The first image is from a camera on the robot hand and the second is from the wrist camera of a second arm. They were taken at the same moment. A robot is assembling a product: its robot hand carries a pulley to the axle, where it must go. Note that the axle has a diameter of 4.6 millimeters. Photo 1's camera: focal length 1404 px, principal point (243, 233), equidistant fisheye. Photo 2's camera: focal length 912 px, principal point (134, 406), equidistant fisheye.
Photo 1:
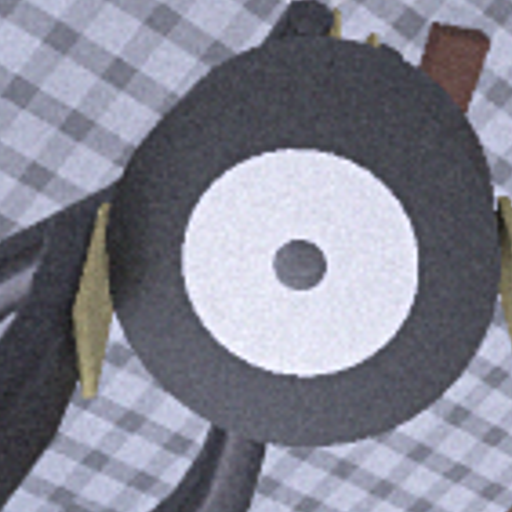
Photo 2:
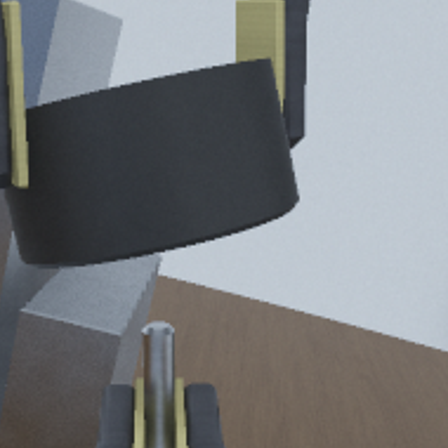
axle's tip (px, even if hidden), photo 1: (325, 134)
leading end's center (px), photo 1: (318, 209)
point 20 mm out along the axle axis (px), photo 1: (329, 213)
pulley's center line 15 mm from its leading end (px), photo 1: (304, 250)
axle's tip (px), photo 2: (158, 325)
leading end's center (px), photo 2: (160, 230)
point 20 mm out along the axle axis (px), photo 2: (156, 186)
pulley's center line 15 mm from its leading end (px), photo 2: (135, 121)
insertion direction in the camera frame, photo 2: [0.02, 0.91, 0.42]
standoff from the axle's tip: 14 mm
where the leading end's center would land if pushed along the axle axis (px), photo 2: (162, 331)
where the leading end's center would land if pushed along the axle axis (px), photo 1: (316, 153)

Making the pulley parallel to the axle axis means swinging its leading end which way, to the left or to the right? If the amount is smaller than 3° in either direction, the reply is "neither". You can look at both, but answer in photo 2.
left

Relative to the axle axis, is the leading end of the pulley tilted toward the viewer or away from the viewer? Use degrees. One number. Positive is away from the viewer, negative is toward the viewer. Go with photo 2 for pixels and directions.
-6

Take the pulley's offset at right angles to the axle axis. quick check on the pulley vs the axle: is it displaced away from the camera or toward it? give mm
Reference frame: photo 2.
toward the camera, 3 mm

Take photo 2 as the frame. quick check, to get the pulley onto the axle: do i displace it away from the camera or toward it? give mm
away from the camera, 3 mm
